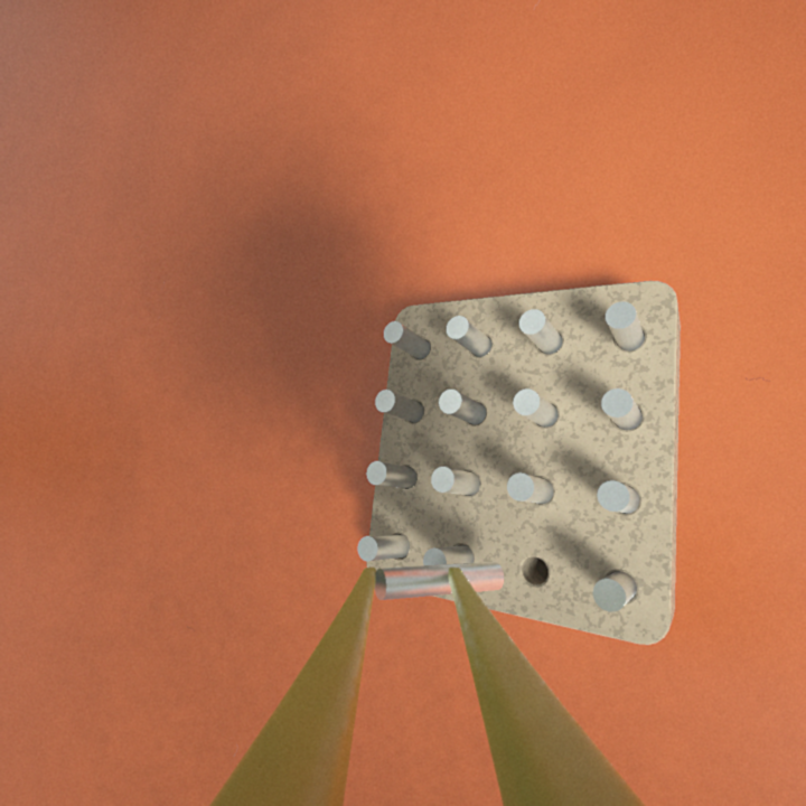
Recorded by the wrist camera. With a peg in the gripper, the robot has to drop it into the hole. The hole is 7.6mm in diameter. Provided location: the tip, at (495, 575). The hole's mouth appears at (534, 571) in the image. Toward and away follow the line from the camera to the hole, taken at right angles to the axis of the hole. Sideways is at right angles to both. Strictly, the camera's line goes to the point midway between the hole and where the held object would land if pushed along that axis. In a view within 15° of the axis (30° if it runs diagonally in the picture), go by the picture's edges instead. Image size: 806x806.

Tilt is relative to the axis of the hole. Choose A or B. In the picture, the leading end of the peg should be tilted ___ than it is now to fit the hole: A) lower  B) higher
B
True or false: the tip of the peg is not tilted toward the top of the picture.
True
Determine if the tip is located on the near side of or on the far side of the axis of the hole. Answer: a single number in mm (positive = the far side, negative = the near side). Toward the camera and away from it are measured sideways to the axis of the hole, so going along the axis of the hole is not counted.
+6.4
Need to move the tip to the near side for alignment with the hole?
yes
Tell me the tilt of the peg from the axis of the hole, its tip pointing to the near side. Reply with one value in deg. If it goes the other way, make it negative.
+32
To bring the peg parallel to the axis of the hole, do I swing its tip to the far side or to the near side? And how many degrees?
32° to the far side
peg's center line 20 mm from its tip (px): (429, 580)
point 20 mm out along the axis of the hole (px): (511, 577)
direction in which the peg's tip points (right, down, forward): [0.89, 0.09, 0.44]
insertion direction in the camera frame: [0.50, 0.20, 0.84]
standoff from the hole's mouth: 13.4 mm
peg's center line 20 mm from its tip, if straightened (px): (465, 583)
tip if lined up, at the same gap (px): (519, 575)
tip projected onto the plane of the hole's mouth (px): (511, 571)
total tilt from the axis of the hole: 33°
